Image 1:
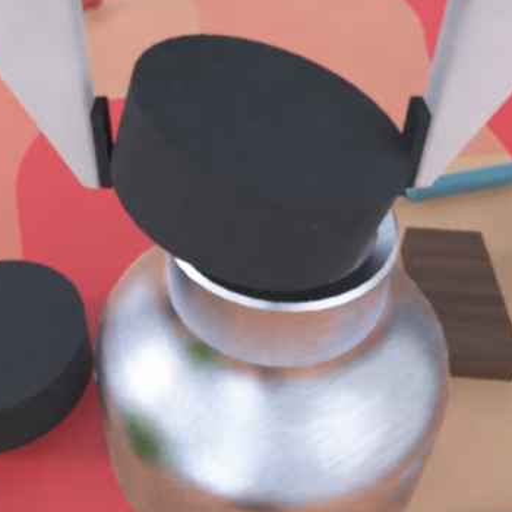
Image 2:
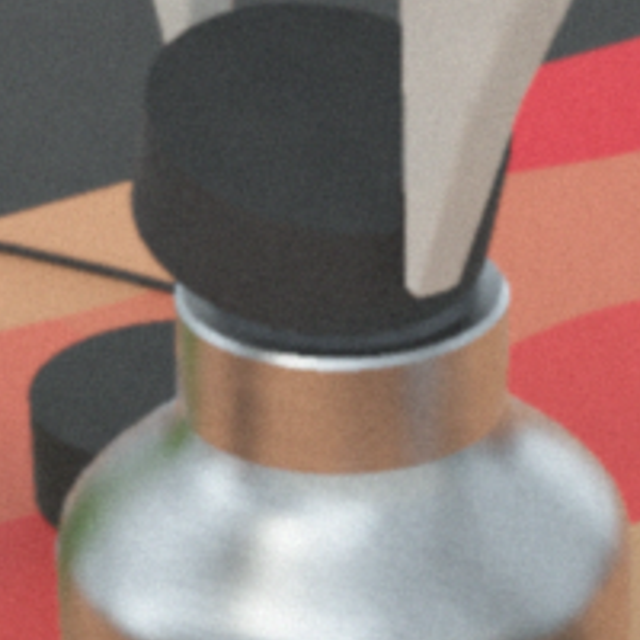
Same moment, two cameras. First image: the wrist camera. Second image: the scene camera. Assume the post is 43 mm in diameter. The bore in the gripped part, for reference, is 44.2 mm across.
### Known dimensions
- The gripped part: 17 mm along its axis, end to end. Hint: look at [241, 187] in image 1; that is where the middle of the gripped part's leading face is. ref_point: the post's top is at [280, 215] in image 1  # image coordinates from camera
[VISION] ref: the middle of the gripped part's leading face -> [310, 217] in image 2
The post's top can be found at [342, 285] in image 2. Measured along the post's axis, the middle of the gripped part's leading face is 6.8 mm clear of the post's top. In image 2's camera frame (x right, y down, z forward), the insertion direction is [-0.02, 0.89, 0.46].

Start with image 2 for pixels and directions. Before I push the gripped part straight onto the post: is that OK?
No. Swing the gripped part's rear end 9.0° to the left and 14.2° away from the viewer, pivoting on its leading end. Move the gripped part 4 mm to the right and 6 mm toward the viewer. Then push it straight on.
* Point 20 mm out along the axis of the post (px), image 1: [288, 125]
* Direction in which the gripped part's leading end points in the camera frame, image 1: [-0.29, 0.75, 0.59]
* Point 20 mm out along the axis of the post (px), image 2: [340, 143]
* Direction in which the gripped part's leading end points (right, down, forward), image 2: [-0.19, 0.74, 0.64]
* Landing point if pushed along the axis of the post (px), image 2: [311, 264]
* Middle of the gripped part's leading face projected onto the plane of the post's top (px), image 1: [240, 216]

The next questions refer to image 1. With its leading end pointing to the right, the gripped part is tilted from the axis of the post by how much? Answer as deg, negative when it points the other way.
-16.6
